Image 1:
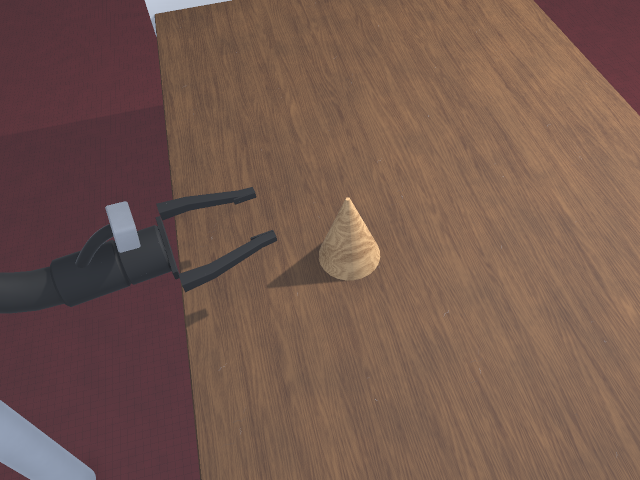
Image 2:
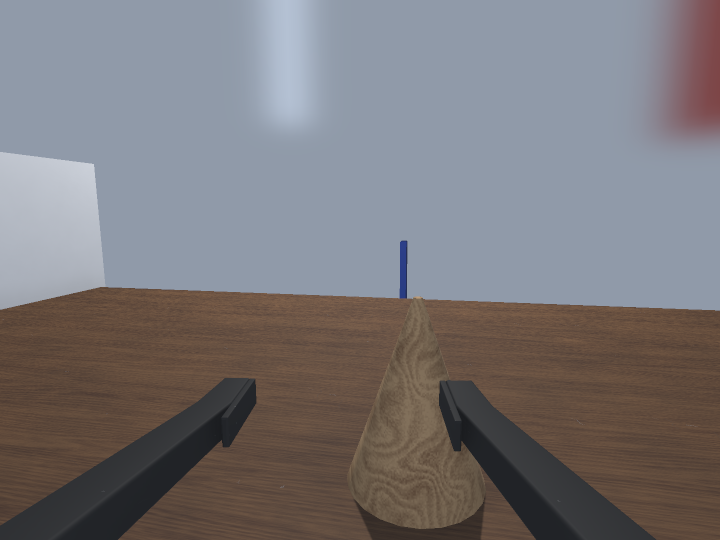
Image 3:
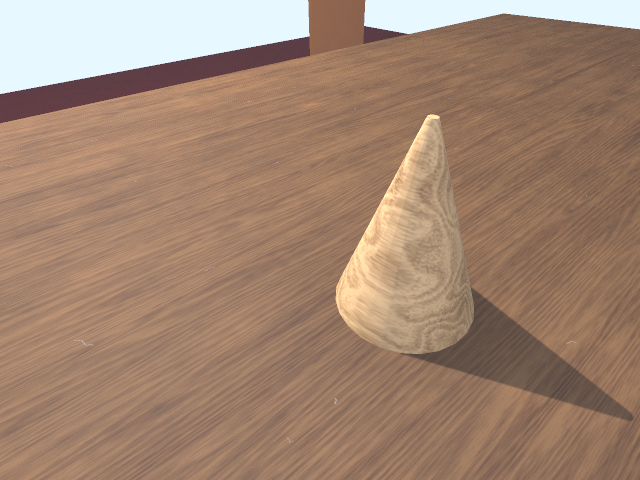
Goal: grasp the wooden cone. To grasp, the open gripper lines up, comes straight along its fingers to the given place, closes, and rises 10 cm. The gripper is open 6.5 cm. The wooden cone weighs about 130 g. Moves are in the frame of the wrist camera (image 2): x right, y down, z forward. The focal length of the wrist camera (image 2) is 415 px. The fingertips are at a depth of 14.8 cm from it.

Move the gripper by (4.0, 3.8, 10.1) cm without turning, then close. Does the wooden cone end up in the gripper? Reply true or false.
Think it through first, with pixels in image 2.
Open fingertips: (364, 405) and (474, 407)
Their height above the table: 4.6 cm
Way in: clear.
The fingers overlap it by 2.7 cm from their tips.
Width at the pads: 5.3 cm
Once gripped, the pads press on it about 20° from head-on.
Weight: about 130 g
Center of mass: (415, 431)
The pads can hold that.
Answer: true
